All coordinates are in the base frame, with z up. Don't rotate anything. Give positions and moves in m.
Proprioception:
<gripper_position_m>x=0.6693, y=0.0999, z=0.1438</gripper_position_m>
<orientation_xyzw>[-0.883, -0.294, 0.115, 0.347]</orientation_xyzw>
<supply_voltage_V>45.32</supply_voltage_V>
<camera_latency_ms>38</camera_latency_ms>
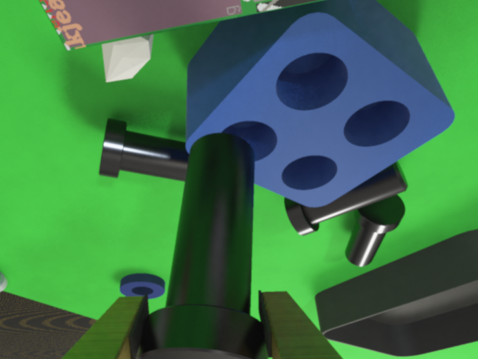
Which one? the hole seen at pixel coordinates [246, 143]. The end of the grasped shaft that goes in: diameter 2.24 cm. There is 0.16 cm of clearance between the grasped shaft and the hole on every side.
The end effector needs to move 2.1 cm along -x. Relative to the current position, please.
x=-0.0210, y=0.0000, z=0.0000
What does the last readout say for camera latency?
38 ms
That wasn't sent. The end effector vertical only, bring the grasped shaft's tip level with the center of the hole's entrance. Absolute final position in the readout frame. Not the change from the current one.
x=0.6693, y=0.0999, z=0.1192
